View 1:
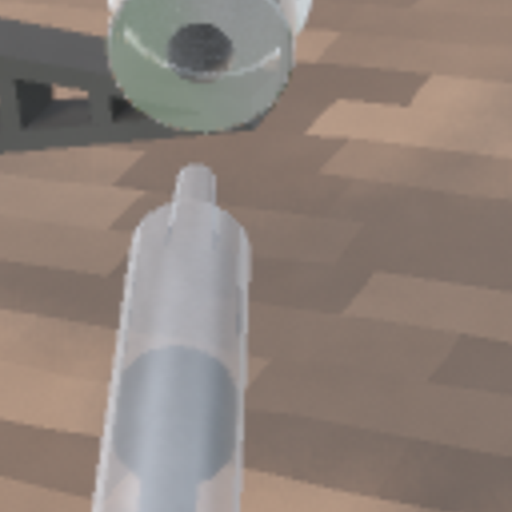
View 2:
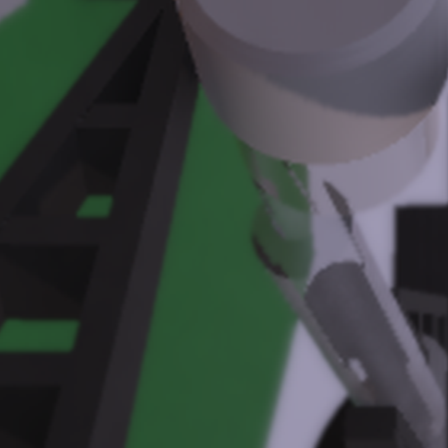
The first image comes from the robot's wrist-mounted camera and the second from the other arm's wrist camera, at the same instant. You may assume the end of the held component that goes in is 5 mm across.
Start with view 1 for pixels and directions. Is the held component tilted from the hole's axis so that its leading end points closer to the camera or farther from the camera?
Farther

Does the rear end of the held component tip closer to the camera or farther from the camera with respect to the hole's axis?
Closer

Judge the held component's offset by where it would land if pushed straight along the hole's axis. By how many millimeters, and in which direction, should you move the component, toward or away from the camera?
8 mm toward the camera

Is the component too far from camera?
Yes

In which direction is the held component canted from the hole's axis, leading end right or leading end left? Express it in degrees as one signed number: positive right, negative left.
-1
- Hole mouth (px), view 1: (200, 53)
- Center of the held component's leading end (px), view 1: (197, 181)
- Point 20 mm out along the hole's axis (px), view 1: (186, 152)
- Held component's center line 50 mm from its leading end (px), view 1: (172, 450)
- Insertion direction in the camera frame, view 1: [0.06, -0.57, 0.82]
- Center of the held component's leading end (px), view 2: (270, 173)
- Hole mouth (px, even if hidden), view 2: (337, 117)
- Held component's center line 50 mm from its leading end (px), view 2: (356, 323)
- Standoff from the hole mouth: 13 mm
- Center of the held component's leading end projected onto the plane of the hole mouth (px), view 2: (256, 118)
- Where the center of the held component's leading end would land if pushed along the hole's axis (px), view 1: (205, 117)
